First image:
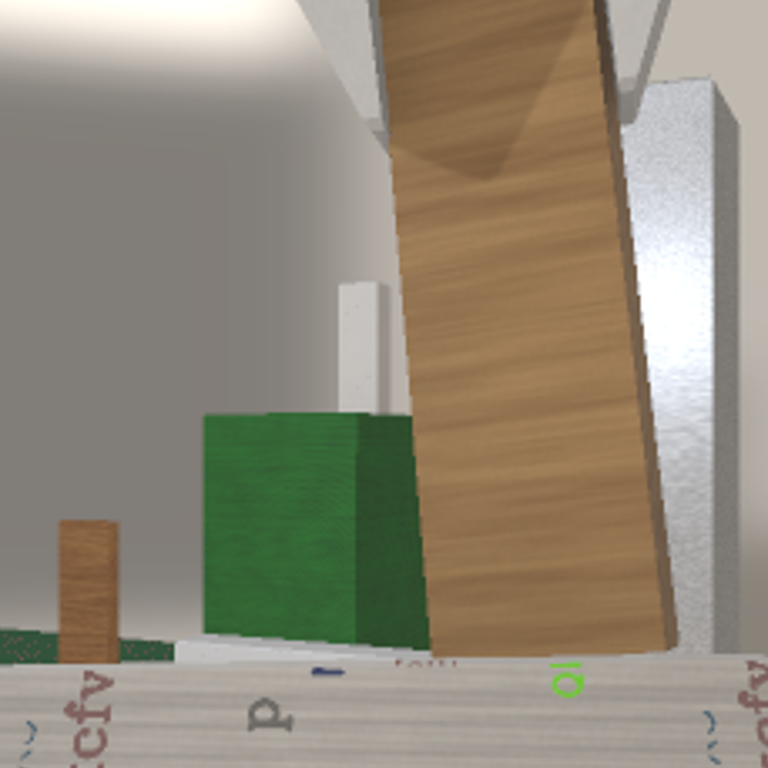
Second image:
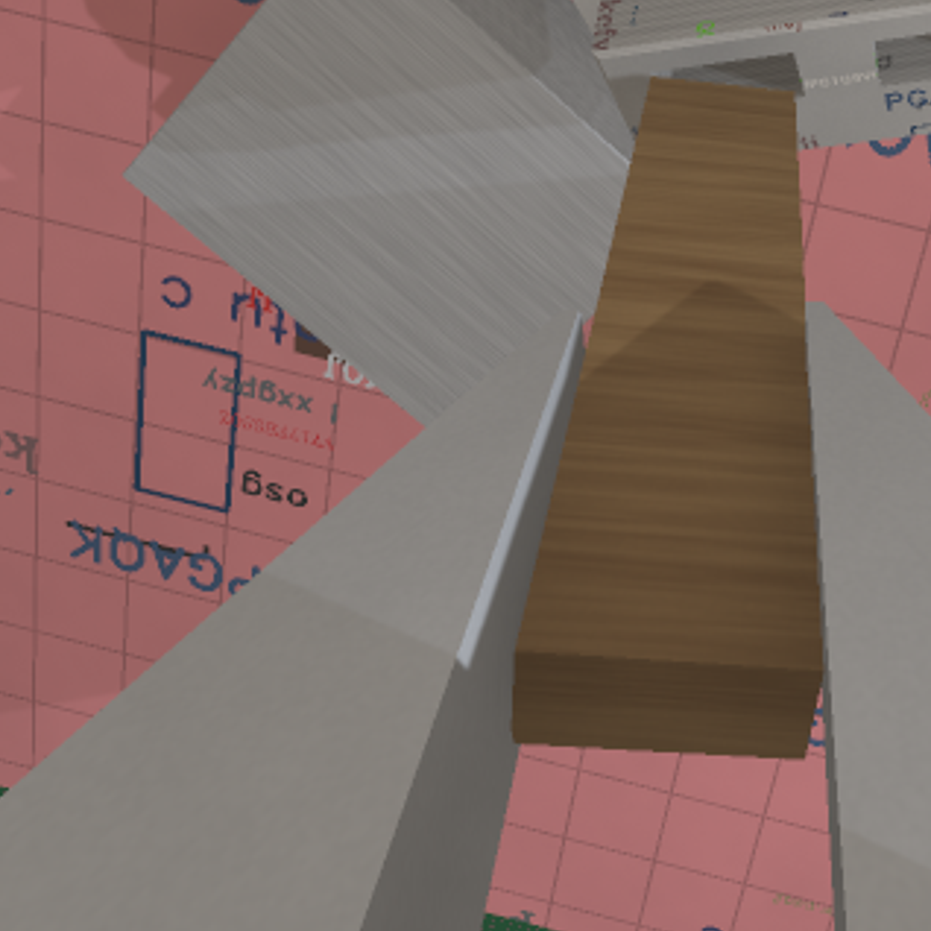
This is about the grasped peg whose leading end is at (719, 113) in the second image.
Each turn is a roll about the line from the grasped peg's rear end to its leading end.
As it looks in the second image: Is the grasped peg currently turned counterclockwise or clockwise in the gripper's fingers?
Clockwise
